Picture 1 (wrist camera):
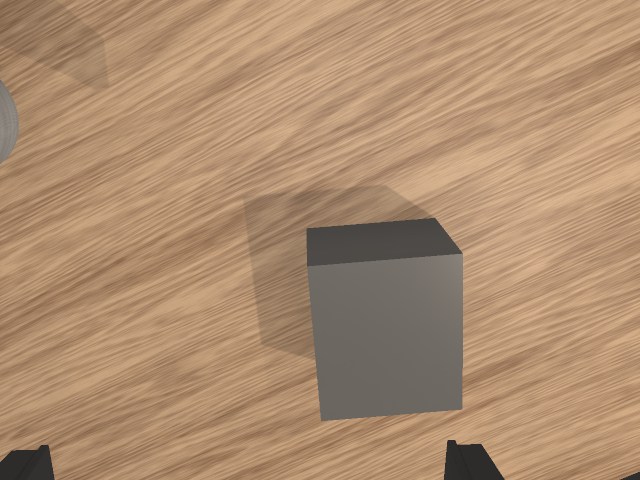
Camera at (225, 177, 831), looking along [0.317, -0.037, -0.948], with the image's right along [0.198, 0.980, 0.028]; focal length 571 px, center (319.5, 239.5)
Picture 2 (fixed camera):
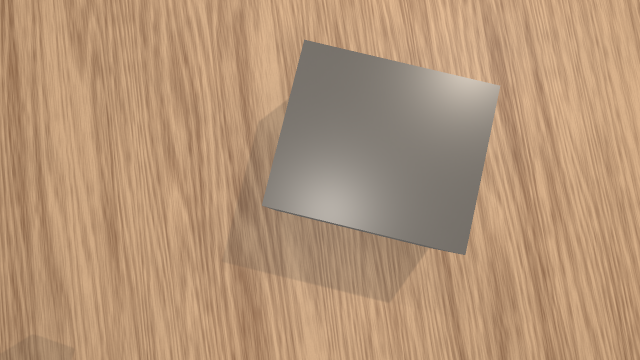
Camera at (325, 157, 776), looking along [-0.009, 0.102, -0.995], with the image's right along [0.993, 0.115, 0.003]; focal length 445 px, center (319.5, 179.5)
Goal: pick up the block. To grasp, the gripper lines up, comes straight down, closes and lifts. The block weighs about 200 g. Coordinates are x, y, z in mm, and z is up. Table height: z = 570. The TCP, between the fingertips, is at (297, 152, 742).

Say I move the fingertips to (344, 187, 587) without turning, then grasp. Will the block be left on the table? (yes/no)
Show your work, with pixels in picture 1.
Open fingertips: (299, 306) and (453, 305)
Their height above the table: 17 mm
Way in: clear.
The fingers overlap it by 34 mm from their tips.
Width at the pads: 62 mm
Once gripped, the pads press on it about 5° from head-on.
Weight: about 200 g
Center of mass: (380, 314), 1 mm horizontally from the middle of where it's gripped
The pads can hold that.
Answer: no
